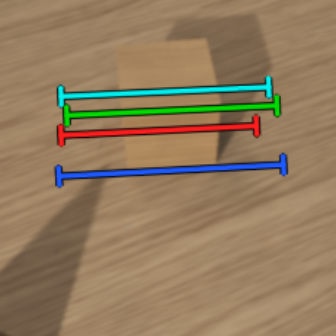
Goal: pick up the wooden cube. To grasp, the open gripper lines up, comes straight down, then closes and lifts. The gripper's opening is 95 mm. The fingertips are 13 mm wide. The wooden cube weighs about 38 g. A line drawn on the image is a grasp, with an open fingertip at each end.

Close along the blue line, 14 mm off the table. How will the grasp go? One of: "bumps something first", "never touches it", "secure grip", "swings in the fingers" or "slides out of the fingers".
never touches it
